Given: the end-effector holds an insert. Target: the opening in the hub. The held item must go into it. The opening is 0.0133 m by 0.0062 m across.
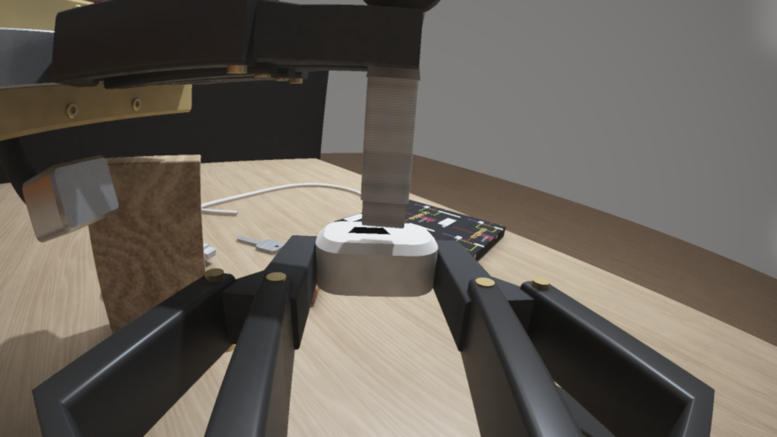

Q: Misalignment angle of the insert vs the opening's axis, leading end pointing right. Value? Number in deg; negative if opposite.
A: -0.6
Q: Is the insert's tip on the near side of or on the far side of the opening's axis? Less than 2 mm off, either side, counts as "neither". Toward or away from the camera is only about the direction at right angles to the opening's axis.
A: near side
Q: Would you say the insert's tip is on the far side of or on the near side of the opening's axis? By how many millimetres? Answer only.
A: near side, 7.5 mm
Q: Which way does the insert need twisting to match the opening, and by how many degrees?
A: Counterclockwise, 6.3°
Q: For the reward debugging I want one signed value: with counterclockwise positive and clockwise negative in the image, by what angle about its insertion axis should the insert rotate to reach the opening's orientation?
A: 6.3°
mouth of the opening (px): (369, 230)
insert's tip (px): (383, 224)
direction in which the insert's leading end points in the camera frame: [-0.07, 0.94, 0.32]
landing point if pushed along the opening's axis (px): (382, 239)
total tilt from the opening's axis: 1.1°
